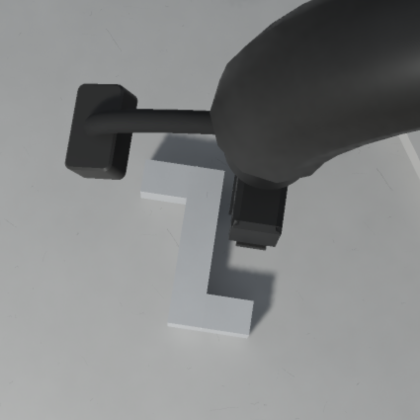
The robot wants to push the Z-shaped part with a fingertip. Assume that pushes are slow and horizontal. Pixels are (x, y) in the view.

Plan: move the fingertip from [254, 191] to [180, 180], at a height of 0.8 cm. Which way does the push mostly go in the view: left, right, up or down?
left

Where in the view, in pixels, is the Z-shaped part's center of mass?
[196, 248]

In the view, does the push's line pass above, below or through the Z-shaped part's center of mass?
Above it

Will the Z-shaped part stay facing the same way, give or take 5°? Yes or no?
No
